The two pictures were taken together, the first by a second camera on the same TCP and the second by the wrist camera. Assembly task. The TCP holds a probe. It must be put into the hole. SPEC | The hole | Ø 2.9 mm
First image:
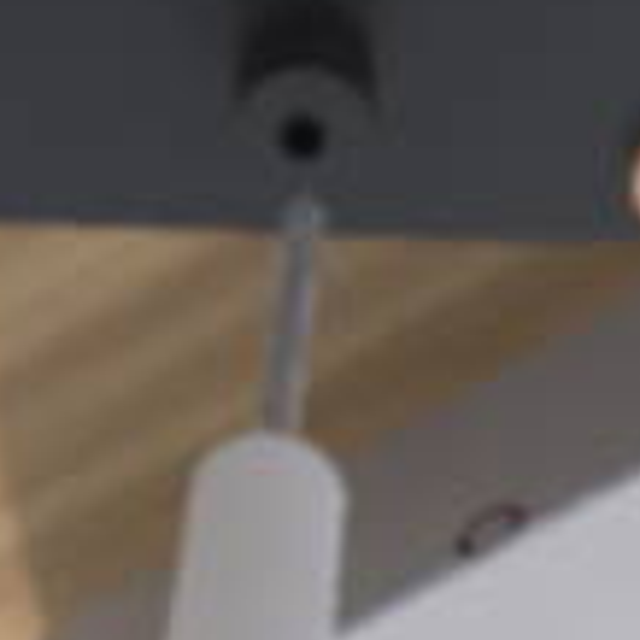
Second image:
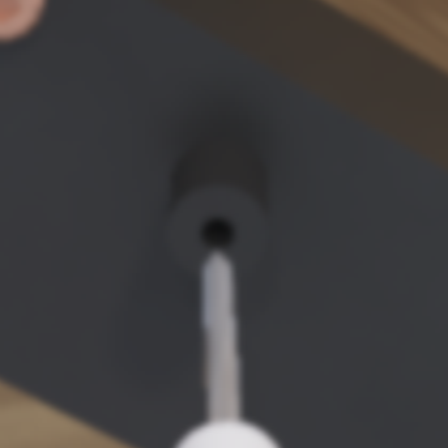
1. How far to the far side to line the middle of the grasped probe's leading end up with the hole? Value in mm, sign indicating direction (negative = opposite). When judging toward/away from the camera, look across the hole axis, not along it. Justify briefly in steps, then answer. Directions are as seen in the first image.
The first image: tip at (306, 189), hole at (302, 137)
The second image: tip at (216, 253), hole at (217, 233)
Let g be the gap along the axis, d the offset away from the first image's camera, and s the offset to the right in the first image
s ≈ 0.4 mm
In the first image it looks 2.9 mm out along the axis: 0.43 g + 0.91 d = 2.9
In the second image it looks 1.6 mm out along the axis: 0.44 g - 0.8 d - 0.42 s = 1.6
Solving: g = 5.3 mm, d = 0.7 mm
So: -0.7

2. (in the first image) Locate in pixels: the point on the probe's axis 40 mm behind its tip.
(256, 581)

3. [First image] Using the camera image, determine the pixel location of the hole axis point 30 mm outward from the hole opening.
(289, 394)

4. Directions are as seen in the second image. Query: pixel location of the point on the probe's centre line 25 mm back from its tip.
(223, 412)

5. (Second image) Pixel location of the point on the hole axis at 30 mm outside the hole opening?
(209, 419)

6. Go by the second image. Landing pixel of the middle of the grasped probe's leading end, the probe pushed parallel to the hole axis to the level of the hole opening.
(217, 224)

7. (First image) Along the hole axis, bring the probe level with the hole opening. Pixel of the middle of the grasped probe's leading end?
(308, 149)

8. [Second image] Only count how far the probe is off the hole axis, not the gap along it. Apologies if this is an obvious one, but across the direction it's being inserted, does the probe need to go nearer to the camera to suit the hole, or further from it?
further
